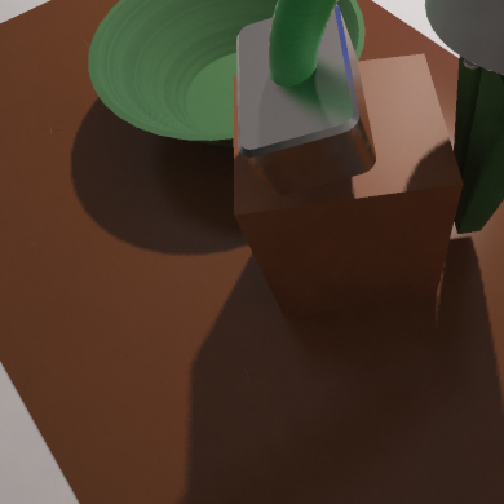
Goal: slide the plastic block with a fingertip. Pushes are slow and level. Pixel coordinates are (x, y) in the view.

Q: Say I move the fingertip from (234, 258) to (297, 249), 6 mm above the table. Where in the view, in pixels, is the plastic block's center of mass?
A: (347, 198)

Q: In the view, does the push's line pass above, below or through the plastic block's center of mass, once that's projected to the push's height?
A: Through it

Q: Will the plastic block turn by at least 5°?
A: No
